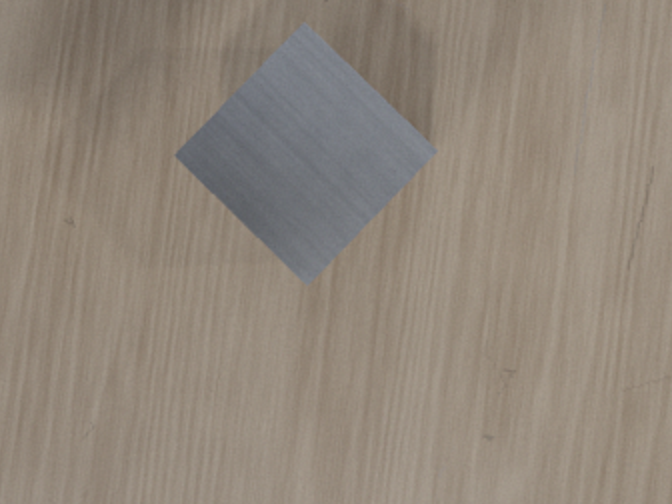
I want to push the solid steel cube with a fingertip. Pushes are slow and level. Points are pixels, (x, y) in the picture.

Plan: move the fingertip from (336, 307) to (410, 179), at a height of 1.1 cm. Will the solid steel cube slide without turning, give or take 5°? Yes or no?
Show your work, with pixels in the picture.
In the picture, it goes mostly up.
The center of mass is at (318, 153). Projected to the push's height, it's at (323, 153).
The push's line passes right of the center of mass.
Pushing up, right of the center of mass, turns it counterclockwise.
Answer: No
